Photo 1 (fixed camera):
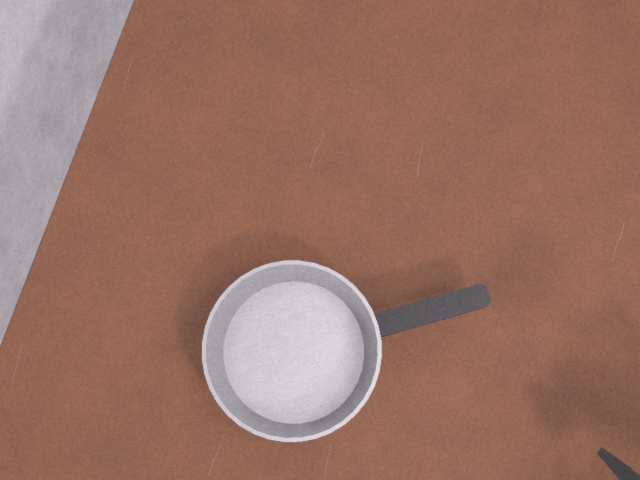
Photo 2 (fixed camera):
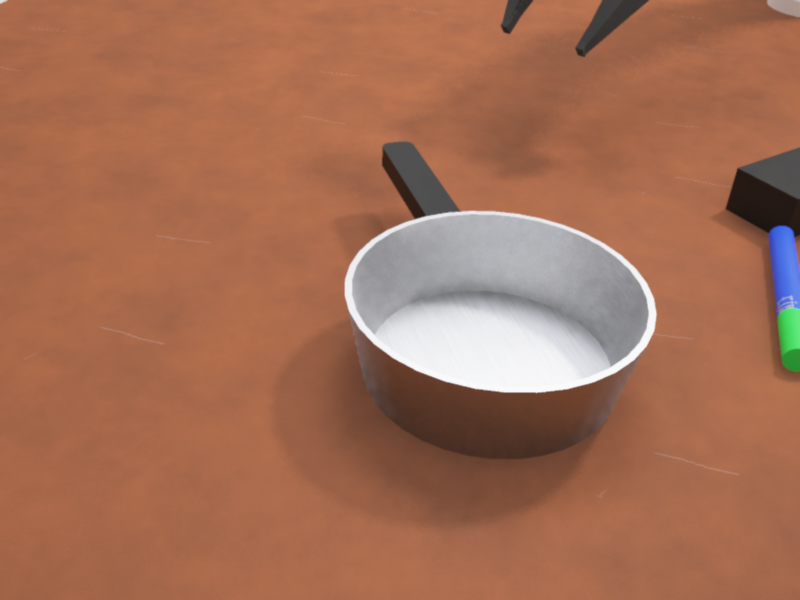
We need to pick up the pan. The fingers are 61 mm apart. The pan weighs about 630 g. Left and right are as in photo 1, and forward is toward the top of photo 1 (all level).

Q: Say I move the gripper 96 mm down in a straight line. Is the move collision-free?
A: No.
